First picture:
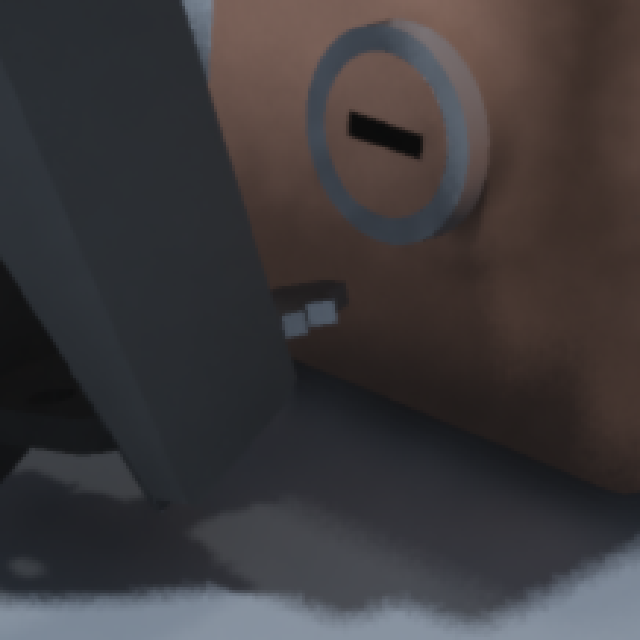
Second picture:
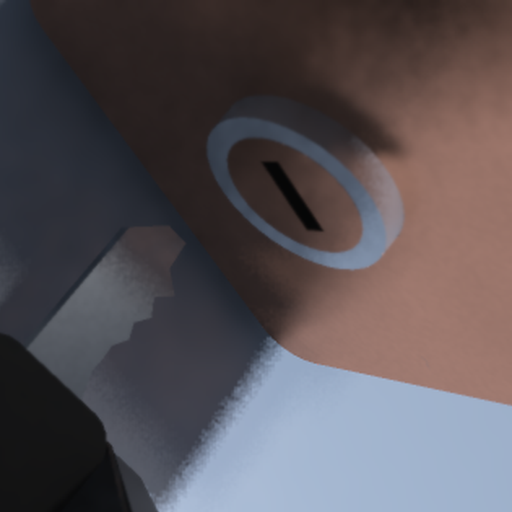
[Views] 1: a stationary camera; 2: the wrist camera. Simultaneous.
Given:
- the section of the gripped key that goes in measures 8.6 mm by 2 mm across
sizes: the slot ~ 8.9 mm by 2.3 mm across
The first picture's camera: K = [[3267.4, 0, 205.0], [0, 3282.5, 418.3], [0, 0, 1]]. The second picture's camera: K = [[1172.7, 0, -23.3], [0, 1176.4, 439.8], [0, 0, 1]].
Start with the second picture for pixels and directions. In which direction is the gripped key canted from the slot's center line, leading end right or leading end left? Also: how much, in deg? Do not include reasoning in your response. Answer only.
right, 1 deg

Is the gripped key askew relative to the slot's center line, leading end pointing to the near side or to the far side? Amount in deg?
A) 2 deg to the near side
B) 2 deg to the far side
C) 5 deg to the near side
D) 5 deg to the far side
C

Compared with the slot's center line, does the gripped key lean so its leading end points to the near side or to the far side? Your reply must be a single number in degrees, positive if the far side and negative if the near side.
-5

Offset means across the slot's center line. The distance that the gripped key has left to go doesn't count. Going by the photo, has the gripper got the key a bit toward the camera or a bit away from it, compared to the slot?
A bit away from the camera, 11 mm.

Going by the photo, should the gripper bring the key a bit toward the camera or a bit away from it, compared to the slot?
A bit toward the camera, 11 mm.

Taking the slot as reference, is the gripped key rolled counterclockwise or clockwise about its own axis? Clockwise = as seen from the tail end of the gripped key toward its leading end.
counterclockwise

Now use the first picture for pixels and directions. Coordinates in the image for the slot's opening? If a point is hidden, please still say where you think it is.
(385, 135)

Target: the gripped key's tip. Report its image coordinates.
(337, 292)

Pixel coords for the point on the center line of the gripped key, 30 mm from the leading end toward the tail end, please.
(89, 399)

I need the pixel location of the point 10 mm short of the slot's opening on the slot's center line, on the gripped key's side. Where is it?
(304, 155)

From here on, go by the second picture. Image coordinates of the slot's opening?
(293, 196)

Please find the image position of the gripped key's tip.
(172, 234)

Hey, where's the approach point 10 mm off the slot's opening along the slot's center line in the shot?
(228, 276)

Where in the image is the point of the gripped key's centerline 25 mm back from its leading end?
(14, 423)

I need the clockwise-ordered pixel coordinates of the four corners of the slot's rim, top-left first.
(260, 160), (278, 161), (324, 231), (307, 230)

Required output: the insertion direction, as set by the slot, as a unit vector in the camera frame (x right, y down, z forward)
[0.63, -0.76, 0.16]

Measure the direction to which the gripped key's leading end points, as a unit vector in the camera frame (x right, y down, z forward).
[0.64, -0.76, 0.07]

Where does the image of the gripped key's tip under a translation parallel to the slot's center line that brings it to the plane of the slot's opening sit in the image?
(204, 196)

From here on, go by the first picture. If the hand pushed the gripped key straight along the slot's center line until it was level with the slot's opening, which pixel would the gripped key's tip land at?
(379, 280)
